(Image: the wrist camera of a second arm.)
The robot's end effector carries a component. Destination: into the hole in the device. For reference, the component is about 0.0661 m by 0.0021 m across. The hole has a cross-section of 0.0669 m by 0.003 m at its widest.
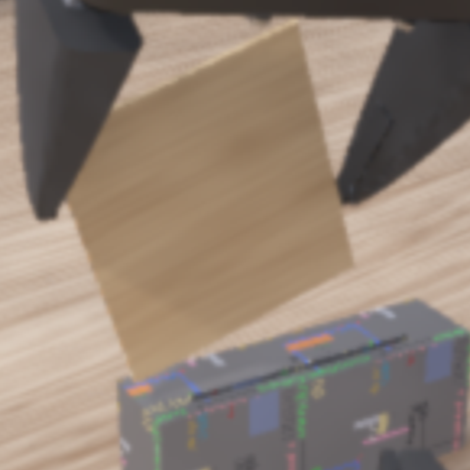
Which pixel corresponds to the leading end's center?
[246, 322]
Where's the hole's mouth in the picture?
[303, 366]
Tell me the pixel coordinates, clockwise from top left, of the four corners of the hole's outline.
[188, 396], [404, 334], [410, 338], [194, 401]
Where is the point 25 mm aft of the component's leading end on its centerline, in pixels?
[222, 241]
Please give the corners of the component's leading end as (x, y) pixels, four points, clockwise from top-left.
[136, 379], [348, 264], [352, 267], [139, 383]
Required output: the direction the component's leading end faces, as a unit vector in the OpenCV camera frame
[0.27, 0.78, 0.57]
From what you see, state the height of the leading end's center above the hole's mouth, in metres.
0.0154
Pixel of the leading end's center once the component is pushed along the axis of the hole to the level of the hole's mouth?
[247, 375]
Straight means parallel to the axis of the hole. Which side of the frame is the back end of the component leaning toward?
Left
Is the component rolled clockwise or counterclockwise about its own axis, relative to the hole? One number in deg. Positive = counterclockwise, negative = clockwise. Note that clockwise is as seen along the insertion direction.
-1
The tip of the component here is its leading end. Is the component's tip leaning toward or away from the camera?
It's leaning away from the camera.
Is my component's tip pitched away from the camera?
Yes.
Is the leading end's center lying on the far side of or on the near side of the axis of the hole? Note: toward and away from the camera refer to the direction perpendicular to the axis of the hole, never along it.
near side
